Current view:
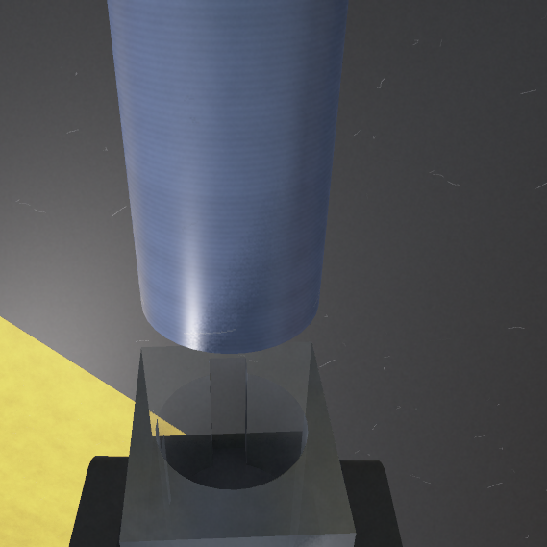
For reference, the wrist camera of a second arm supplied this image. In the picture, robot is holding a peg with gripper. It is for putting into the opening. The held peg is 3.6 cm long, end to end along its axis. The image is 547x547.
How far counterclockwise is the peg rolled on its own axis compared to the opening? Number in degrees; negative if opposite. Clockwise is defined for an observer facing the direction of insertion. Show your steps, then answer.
Across its leading end, its midline runs from [143, 293] to [317, 296]
Matched to the opening, that would run from [142, 297] to [317, 292]
So it's rolled about 4° clockwise
Answer: -4
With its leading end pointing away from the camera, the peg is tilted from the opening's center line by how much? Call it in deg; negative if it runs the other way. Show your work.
Leading end at [229, 294]
20 mm back along its center line: [227, 24]
If it were straight, that would be at [226, 24]
The difference has a component of 0.1 px away from the camera
At about 3.95 px/mm, that's 0.1 / 3.95 = 0.0 mm
Its back end leans asin(0.0 / 20) = 0° that way
Answer: 0
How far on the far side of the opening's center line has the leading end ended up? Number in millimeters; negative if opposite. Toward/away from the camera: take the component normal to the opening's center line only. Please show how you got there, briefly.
Leading end at [229, 294], opening at [231, 425]
Gap along the axis ≈ 15.1 mm
Pushed straight in, it lands at [231, 425]
Its miss has a component of 0.2 px toward the camera
Scale that way ≈ 8.23 px/mm
Offset = 0.2 / 8.23 = 0.0 mm
Answer: 0.0
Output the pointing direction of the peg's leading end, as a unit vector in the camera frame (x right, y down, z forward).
[0.01, 0.81, 0.58]
